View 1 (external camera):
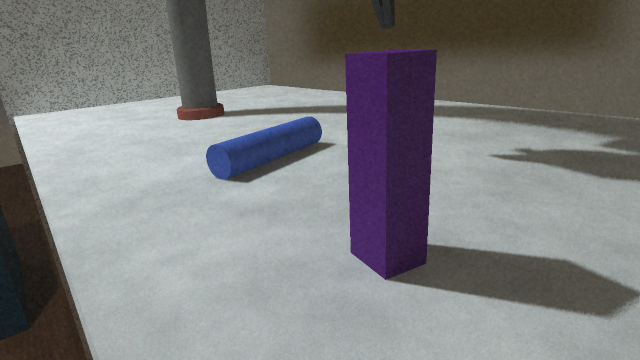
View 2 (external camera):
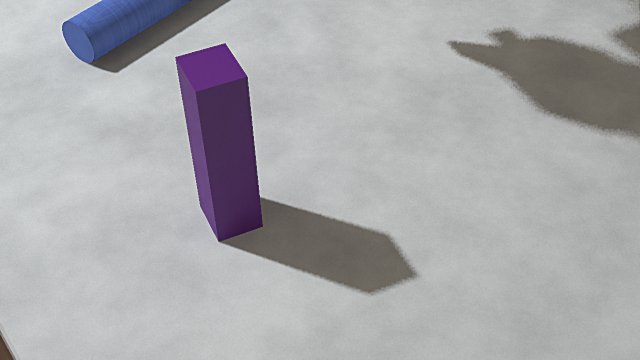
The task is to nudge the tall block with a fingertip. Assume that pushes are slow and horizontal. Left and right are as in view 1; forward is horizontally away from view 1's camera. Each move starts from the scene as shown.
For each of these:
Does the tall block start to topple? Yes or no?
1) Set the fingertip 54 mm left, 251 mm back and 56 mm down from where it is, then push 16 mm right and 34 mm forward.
Yes
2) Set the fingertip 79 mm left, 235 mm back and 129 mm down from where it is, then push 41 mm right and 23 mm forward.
No
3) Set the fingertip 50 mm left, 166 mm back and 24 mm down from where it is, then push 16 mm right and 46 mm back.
Yes
